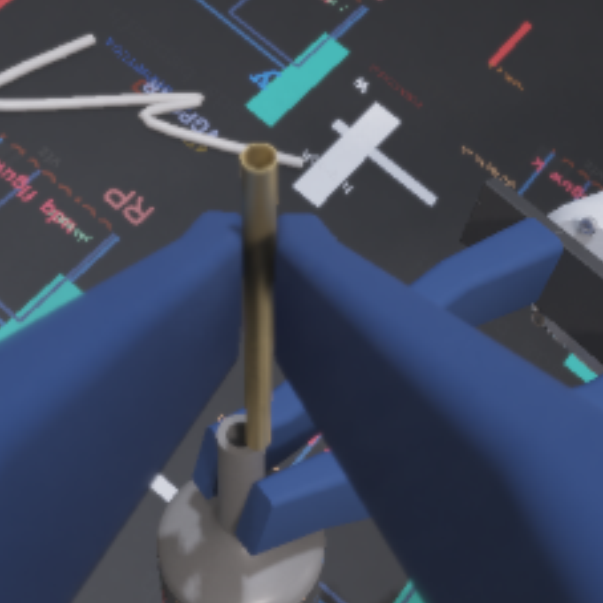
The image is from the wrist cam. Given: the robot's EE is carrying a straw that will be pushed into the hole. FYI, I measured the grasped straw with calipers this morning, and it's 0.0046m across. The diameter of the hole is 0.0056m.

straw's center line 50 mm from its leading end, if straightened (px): (262, 254)
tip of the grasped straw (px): (258, 439)
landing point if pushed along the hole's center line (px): (258, 440)
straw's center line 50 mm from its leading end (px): (258, 286)
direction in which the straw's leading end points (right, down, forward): [-0.01, 0.56, 0.83]
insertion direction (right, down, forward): [-0.02, 0.66, 0.75]
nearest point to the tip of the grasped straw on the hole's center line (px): (241, 433)

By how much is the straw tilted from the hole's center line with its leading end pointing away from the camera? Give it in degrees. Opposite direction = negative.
7

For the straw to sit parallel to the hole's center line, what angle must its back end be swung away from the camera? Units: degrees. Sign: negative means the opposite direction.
7
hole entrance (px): (241, 434)

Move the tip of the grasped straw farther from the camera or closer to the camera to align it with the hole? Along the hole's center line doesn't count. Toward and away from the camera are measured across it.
farther

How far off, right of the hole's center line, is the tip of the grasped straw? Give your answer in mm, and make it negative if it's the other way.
3.1
